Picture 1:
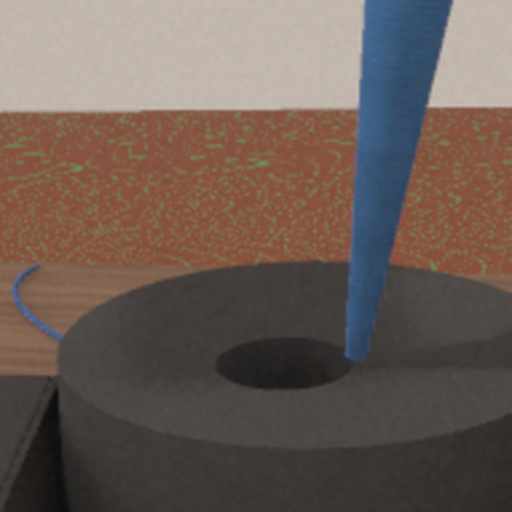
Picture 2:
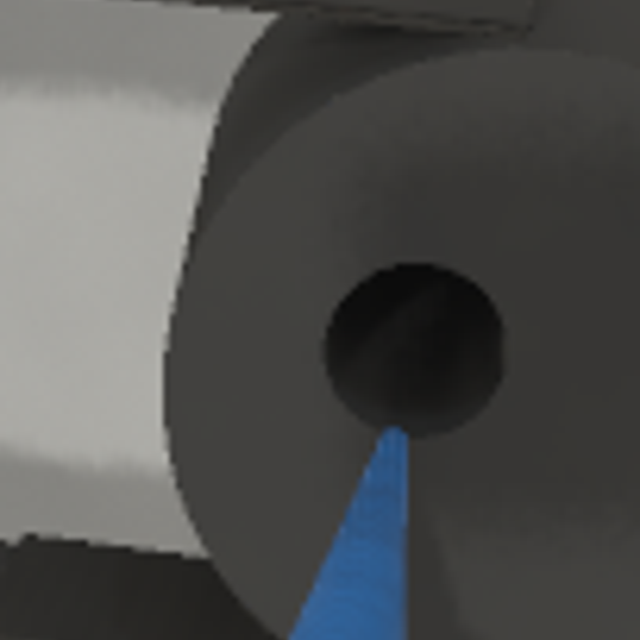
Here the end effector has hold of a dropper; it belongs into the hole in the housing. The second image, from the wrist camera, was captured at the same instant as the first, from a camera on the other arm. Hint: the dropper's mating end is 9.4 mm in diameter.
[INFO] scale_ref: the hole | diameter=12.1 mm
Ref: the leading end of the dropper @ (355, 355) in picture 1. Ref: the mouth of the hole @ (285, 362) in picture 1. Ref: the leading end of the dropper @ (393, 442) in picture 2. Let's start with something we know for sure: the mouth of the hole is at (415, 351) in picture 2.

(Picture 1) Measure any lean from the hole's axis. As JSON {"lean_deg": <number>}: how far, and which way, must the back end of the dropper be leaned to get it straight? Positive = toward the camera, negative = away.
{"lean_deg": -6}
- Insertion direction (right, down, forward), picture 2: [0.07, -0.30, 0.95]

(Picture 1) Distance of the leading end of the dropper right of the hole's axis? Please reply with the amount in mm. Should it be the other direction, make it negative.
6.1

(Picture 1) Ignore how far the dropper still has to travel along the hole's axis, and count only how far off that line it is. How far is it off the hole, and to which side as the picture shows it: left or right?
6.1 mm to the right
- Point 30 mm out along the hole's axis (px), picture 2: (429, 500)
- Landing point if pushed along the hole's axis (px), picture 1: (355, 364)

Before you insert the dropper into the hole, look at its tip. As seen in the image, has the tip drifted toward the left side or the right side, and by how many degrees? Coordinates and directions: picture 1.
The left side, 7 degrees

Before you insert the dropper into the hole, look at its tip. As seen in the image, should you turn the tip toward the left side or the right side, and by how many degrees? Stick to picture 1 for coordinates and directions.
The right side, 7 degrees
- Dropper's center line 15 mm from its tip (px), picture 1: (379, 192)
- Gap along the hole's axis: 0.9 mm
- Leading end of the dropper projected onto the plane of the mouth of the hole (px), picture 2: (393, 438)
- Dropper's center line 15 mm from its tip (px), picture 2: (371, 543)
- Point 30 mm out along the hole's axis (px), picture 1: (280, 16)

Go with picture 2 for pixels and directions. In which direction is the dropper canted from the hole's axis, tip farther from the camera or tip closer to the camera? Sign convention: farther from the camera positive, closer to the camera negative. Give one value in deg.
-6

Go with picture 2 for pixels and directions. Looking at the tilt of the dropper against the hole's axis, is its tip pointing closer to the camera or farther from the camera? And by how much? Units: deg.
6° closer

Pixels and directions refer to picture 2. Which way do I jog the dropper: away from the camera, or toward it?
toward

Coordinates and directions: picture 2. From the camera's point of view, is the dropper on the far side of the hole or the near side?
The far side
